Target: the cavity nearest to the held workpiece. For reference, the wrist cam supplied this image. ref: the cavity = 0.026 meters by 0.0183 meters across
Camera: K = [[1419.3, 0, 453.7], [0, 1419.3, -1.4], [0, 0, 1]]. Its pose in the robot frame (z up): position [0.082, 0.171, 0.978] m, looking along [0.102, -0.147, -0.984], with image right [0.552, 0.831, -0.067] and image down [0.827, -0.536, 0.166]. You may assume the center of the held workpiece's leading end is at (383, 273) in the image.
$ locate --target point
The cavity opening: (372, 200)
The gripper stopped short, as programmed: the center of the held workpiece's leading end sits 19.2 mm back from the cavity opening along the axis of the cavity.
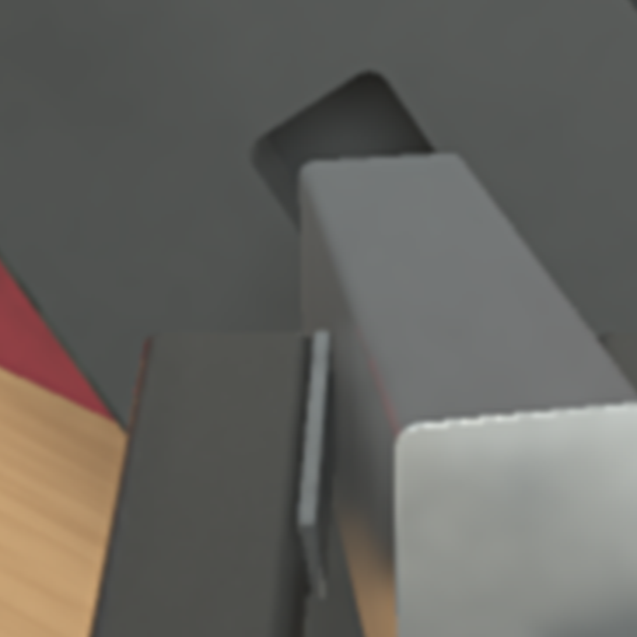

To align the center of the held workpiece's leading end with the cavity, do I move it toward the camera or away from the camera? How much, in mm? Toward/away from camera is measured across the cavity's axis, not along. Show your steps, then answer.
Tip at (383, 273), cavity at (372, 200)
Gap along the axis ≈ 19.2 mm
Pushed straight in, it lands at (403, 212)
Its miss has a component of 0.4 px away from the camera
Scale that way ≈ 8.52 px/mm
Offset = 0.4 / 8.52 = 0.0 mm
Answer: 0.0 mm
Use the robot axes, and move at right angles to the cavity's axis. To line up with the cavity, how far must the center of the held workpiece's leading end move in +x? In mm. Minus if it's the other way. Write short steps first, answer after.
Move right ≈ -3.6 mm, along [0.80, 0.60, 0.00]
Move away from the camera ≈ 0.0 mm, along [0.60, -0.80, 0.00]
x: -3.6 × 0.8 + 0.0 × 0.6 = -2.9 mm
Answer: -2.9
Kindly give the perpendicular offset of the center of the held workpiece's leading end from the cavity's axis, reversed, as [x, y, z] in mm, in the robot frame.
[-2.9, -2.1, 0.0]
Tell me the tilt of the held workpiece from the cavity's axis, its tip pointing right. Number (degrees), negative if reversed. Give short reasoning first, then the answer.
Tip at (383, 273)
50 mm back along its center line: (507, 553)
If it were straight, that would be at (292, 550)
The difference has a component of 204.5 px right
At about 15.48 px/mm, that's 204.5 / 15.48 = 13.2 mm
Its back end leans asin(13.2 / 50) = 15° that way, so its tip points left
Answer: -15
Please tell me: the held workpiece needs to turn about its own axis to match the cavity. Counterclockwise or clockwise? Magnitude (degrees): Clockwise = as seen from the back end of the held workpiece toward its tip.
34° counterclockwise
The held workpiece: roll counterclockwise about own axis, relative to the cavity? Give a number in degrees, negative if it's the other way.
-34
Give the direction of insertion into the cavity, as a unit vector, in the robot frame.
[0.00, 0.00, -1.00]
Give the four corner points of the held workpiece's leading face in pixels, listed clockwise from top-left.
(299, 162), (463, 152), (462, 378), (303, 393)
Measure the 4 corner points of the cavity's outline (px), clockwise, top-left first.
(241, 148), (375, 62), (504, 252), (370, 334)
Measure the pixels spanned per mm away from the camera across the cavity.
8.5
